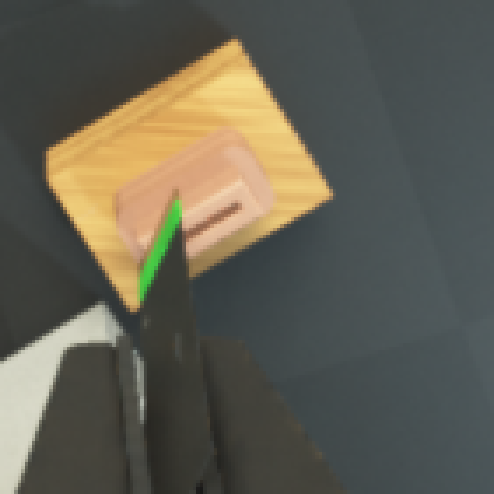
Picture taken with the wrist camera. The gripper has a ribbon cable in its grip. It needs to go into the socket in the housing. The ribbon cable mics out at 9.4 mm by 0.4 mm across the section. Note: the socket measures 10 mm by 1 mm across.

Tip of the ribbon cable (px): [158, 227]
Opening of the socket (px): [200, 229]
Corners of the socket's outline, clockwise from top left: [159, 248], [237, 203], [242, 211], [164, 256]
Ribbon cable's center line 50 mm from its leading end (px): [177, 467]
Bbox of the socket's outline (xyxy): [159, 203, 242, 256]
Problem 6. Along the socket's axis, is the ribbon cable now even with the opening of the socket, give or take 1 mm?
No
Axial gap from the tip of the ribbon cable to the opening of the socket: 5 mm
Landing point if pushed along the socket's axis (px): [153, 206]
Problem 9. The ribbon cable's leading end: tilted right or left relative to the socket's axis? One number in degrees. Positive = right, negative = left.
2
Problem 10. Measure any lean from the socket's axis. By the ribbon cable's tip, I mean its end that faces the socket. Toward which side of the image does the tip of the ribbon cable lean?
Right
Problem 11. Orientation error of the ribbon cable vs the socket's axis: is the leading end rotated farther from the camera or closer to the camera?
Farther
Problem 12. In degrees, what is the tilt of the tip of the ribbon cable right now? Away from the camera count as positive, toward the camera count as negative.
+6°
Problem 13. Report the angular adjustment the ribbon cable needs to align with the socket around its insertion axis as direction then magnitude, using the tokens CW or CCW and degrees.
CW 33
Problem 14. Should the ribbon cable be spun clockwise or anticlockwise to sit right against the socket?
clockwise
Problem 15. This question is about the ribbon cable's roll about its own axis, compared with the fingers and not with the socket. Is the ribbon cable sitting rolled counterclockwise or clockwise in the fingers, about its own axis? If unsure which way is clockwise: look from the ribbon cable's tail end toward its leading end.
Clockwise
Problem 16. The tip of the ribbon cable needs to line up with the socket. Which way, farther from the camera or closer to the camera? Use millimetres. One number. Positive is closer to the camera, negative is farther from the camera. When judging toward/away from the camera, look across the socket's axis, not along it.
-4
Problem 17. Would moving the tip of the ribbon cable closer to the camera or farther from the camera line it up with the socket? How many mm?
Farther, 4 mm
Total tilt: 6°
